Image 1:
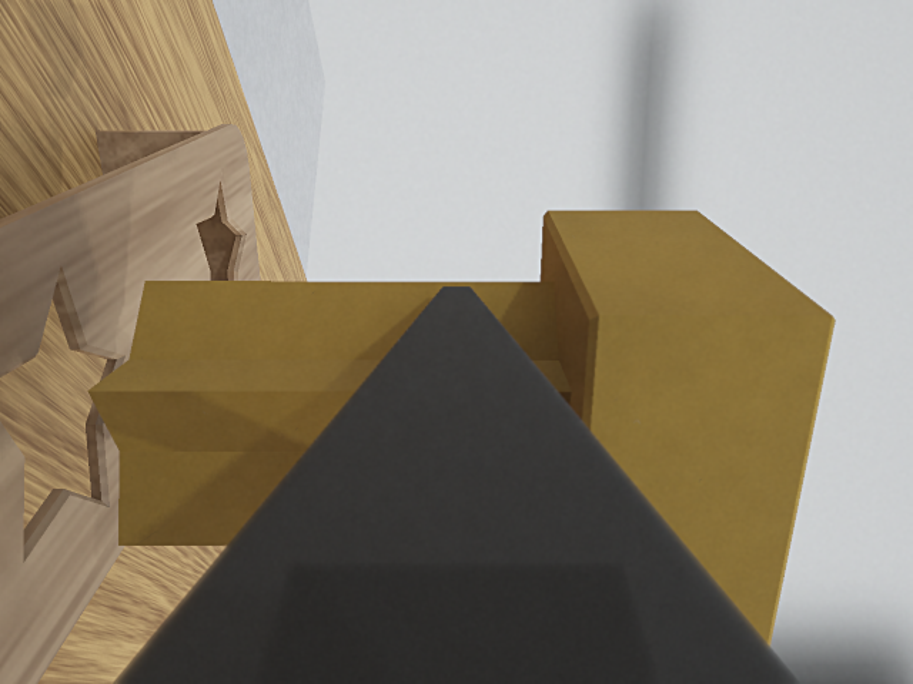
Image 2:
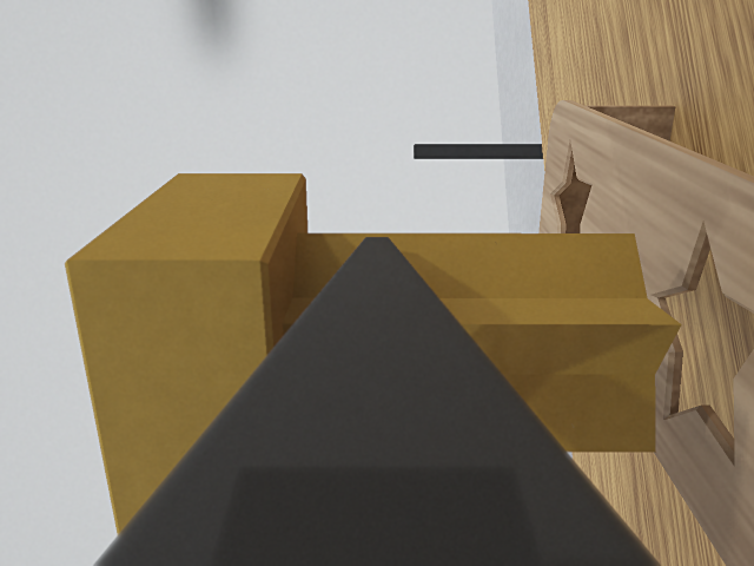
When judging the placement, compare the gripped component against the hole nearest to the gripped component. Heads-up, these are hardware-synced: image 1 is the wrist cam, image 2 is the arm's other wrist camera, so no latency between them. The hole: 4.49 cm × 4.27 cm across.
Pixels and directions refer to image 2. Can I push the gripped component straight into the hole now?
Yes. It's lined up and straight, so slide it straight in.
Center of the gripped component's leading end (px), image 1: [148, 414]
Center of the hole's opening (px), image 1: [66, 414]
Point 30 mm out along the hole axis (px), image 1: [241, 414]
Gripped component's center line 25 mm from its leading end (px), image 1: [294, 414]
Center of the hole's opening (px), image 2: [698, 343]
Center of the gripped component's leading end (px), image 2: [630, 343]
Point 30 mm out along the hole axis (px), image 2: [554, 343]
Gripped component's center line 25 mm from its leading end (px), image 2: [510, 343]
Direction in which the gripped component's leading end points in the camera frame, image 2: [1.00, 0.00, 0.00]
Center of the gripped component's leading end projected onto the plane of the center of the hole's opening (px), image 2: [698, 343]
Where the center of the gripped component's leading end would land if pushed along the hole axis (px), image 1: [67, 414]
